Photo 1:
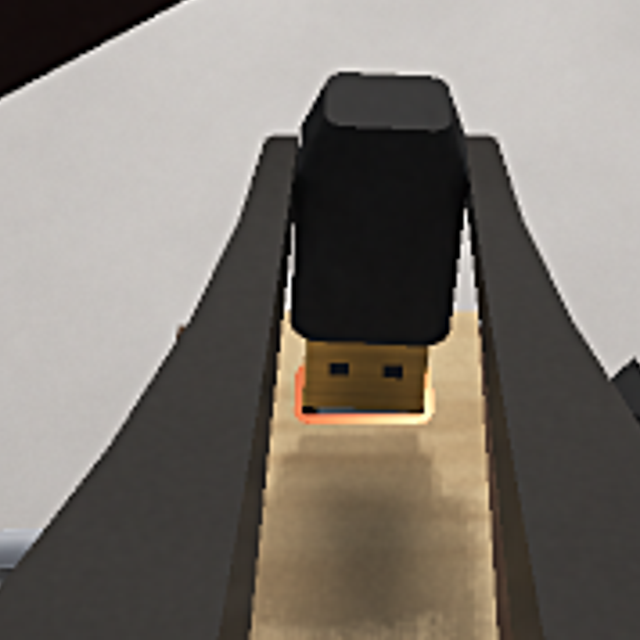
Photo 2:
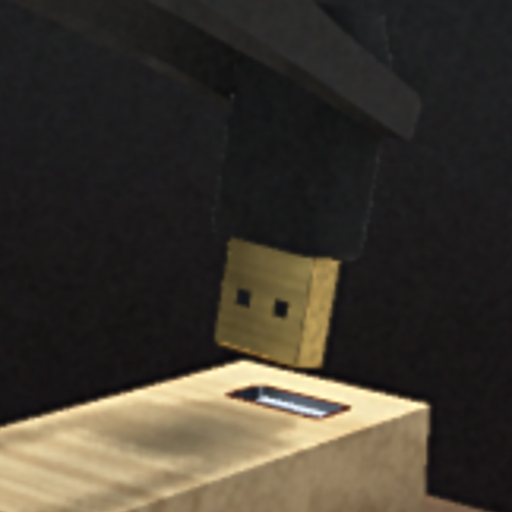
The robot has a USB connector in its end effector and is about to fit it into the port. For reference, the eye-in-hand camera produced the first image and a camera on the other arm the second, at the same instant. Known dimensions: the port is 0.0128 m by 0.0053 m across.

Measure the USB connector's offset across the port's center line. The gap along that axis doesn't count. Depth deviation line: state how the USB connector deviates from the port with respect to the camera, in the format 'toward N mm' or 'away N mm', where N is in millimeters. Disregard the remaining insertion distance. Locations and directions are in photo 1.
toward 3.7 mm
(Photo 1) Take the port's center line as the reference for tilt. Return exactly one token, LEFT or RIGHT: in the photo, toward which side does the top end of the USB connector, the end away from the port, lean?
RIGHT
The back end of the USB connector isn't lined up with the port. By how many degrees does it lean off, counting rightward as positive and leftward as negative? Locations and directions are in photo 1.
+4°
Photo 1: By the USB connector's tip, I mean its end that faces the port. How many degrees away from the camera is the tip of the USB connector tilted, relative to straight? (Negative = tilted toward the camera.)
-9°
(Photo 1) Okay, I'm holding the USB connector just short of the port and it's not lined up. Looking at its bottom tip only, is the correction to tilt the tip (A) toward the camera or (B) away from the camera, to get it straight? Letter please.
B
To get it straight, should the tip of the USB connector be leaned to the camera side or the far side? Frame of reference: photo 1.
Lean it 9° to the far side.
